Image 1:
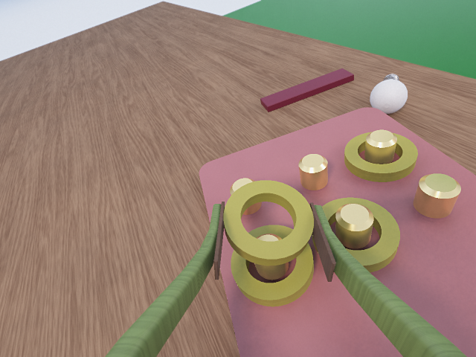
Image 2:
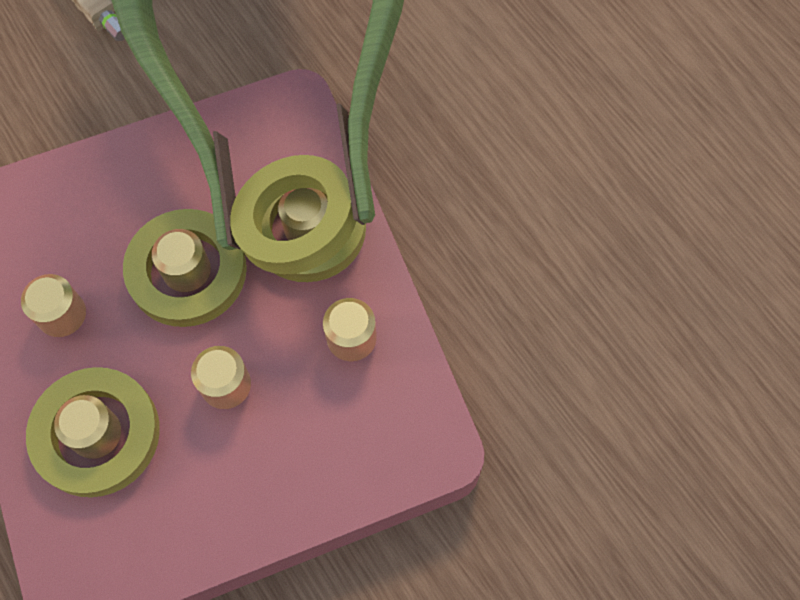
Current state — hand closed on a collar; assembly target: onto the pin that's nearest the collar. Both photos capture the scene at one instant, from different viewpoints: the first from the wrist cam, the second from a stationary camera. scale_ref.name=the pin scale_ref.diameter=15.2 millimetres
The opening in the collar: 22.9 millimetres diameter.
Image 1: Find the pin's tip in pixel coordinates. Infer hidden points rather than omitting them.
[266, 245]
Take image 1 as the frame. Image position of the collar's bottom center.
[267, 223]
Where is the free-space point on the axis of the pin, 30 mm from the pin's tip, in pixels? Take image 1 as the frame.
[253, 199]
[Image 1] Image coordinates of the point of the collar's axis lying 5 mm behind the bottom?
[267, 218]
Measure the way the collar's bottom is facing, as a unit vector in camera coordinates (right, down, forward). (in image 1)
[0.01, 0.62, 0.79]
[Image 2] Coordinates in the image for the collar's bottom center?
[298, 220]
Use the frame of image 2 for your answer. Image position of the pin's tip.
[302, 204]
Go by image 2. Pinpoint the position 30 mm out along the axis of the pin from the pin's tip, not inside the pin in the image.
[291, 155]
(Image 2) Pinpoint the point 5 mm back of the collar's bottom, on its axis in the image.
[292, 210]
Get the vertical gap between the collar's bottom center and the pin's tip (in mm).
5.1
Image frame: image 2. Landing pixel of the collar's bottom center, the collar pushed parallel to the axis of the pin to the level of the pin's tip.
[299, 227]
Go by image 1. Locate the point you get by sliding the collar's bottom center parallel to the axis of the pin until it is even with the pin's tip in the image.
[268, 230]
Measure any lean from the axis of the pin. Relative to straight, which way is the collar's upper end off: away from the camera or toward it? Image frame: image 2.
Its upper end is off away from the camera.
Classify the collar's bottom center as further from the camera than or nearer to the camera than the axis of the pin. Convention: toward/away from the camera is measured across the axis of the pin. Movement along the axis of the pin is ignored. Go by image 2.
Nearer
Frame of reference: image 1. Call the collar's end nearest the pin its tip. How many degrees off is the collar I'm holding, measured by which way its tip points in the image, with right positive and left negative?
-11°
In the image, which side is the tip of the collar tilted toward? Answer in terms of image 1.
Left
